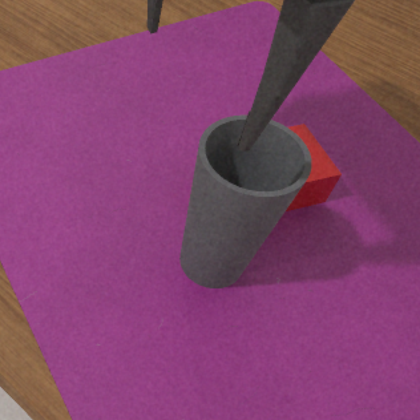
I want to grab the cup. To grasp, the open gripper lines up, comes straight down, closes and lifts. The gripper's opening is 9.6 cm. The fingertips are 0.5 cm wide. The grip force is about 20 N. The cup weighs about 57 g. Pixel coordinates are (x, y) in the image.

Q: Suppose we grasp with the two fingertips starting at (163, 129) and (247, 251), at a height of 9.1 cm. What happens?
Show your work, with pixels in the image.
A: Way in: clear.
The fingers overlap it by 1.8 cm from their tips.
They only catch its edge, so the first finger pushes it aside.
Answer: A finger catches its edge, and pushes it aside.
